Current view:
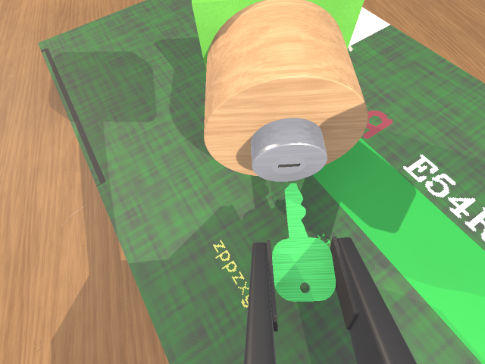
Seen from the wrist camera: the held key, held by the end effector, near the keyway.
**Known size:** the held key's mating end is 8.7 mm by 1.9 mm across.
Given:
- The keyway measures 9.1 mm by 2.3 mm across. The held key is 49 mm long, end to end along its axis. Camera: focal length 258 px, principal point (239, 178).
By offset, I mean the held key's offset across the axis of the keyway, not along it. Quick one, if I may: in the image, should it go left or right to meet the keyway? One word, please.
left

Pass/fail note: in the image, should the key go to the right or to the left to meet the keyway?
To the left

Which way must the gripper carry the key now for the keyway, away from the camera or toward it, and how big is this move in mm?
Toward the camera, 15.0 mm.

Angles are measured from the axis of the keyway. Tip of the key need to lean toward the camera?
No

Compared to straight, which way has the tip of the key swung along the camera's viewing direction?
Toward the camera

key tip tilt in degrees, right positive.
2

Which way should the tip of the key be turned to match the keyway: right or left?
Left
